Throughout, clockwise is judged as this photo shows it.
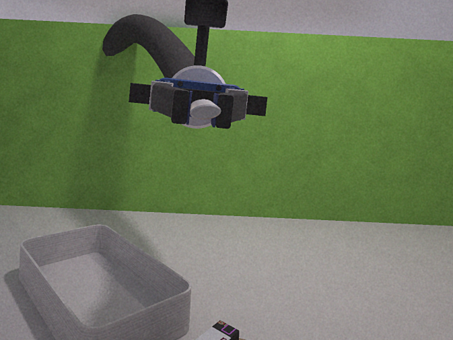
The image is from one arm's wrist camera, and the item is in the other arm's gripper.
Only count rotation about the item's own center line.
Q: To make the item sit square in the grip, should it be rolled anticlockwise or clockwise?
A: Clockwise
